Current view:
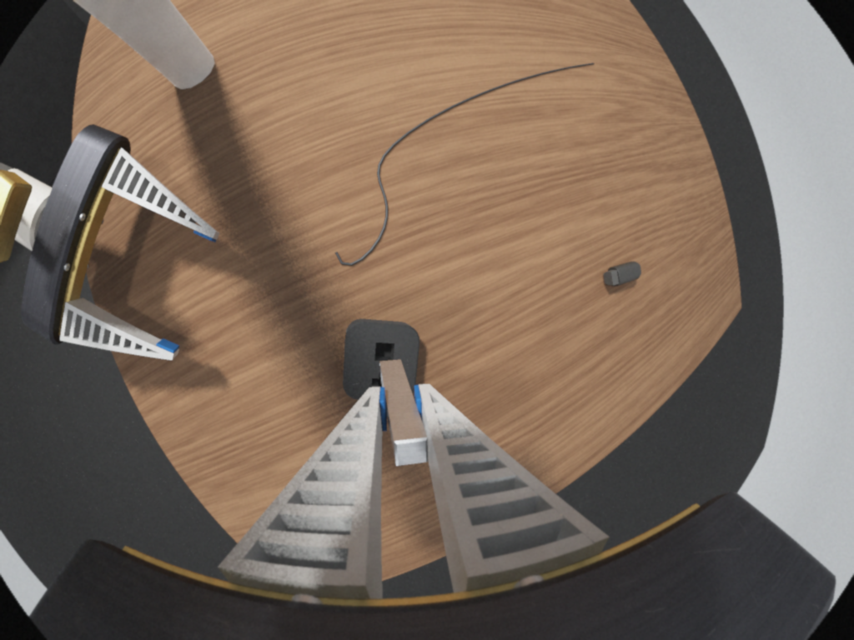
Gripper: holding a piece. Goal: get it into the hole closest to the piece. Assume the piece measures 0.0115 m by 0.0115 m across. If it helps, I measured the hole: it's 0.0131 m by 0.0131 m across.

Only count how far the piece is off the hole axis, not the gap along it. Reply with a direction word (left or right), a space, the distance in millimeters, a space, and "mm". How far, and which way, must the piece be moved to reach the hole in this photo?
right 1.4 mm
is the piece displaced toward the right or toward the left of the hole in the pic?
toward the left
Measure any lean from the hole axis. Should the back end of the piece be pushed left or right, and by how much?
Right, 2°
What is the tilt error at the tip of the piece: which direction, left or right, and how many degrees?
Right, 2°
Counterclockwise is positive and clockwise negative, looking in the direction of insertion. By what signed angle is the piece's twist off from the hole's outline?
+9°
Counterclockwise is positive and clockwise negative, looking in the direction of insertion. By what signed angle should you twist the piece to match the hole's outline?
-9°
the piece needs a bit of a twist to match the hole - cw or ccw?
cw
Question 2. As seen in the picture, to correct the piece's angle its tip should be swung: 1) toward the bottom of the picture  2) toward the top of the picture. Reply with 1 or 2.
1
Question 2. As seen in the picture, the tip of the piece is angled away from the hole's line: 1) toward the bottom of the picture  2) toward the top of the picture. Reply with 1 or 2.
2
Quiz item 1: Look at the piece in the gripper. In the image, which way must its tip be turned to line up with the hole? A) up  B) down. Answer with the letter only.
B
